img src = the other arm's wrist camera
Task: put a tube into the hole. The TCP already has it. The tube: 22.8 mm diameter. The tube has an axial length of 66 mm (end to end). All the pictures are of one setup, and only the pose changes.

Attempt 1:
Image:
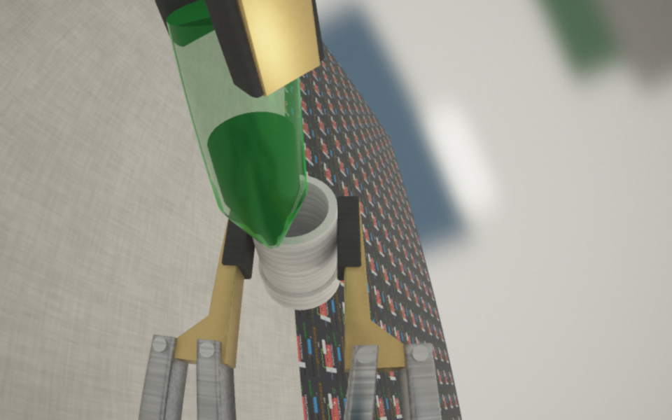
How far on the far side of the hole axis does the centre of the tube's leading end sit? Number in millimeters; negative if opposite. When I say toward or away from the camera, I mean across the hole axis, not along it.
-11.7
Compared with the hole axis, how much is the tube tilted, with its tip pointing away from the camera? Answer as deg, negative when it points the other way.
-2.3
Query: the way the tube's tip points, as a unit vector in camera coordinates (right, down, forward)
[0.00, 0.68, 0.74]
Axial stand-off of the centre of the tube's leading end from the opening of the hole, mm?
0.3 mm

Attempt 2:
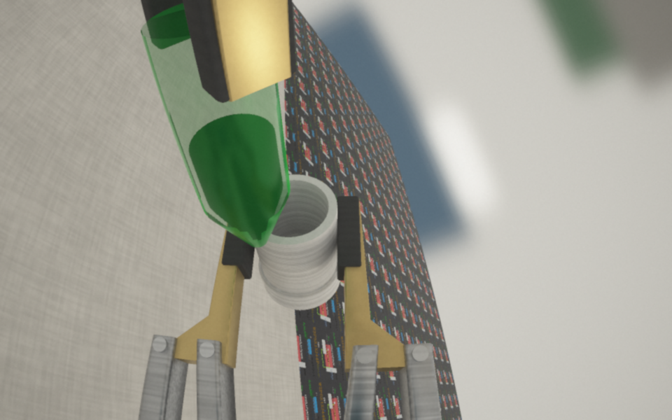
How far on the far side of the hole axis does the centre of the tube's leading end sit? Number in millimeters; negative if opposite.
-9.9
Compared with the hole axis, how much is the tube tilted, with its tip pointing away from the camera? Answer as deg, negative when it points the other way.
0.0
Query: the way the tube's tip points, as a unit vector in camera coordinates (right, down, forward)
[0.00, 0.65, 0.76]
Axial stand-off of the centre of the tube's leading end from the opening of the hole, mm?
0.1 mm

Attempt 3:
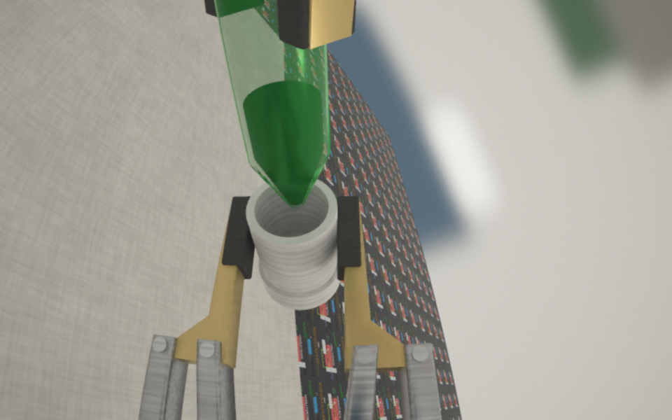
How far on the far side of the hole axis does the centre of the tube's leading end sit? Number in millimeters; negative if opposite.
1.7
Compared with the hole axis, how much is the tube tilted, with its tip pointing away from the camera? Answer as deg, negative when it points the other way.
-1.2
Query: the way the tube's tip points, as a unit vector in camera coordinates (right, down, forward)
[0.02, 0.66, 0.75]
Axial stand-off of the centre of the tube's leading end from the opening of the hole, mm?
0.2 mm

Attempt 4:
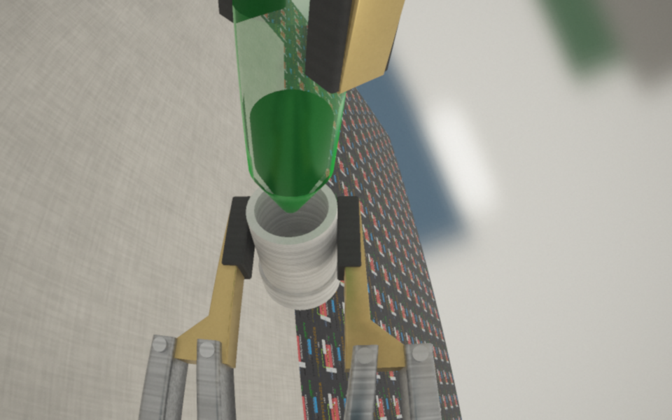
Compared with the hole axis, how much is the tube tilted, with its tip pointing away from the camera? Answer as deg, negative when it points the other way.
7.6
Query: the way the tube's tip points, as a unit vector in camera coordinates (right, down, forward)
[-0.11, 0.55, 0.83]
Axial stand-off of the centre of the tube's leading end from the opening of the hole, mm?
0.6 mm

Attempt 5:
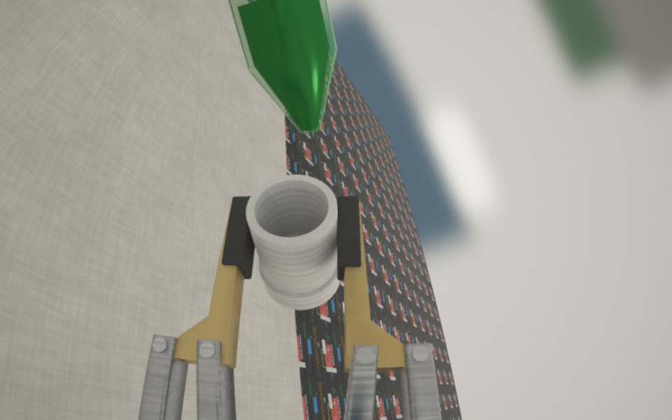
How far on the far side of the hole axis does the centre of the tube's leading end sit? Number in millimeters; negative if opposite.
5.5
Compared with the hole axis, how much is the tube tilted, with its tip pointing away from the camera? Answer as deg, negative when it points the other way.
-13.9
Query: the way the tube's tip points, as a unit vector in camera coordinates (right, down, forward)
[0.19, 0.78, 0.59]
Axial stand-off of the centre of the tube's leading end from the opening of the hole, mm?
24.8 mm

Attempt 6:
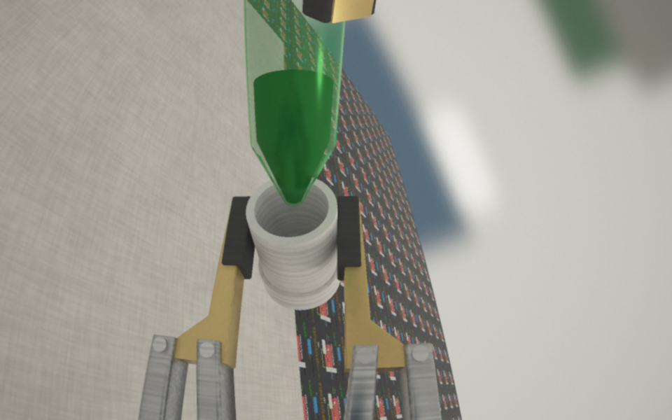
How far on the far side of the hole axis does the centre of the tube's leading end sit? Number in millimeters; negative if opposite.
-1.8
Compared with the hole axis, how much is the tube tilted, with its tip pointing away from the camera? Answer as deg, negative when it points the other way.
-9.4
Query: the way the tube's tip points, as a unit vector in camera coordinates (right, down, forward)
[-0.06, 0.77, 0.64]
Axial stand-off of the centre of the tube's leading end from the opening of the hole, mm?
4.6 mm

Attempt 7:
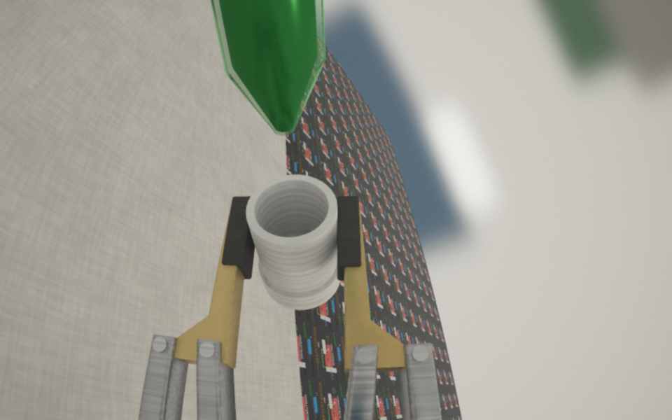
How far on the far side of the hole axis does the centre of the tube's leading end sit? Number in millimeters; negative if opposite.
2.7
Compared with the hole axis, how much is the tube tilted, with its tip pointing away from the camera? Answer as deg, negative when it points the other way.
2.4
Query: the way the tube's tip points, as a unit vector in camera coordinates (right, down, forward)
[0.01, 0.61, 0.79]
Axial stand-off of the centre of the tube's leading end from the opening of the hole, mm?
27.9 mm

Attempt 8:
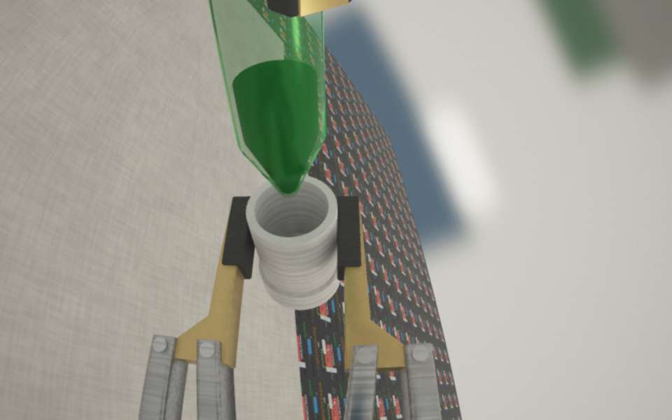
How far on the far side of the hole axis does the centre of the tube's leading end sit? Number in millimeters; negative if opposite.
0.0
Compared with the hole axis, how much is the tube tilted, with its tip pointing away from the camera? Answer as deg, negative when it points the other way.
0.0
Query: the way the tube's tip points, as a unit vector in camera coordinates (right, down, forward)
[0.00, 0.65, 0.76]
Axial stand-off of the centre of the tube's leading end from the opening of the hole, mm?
7.7 mm
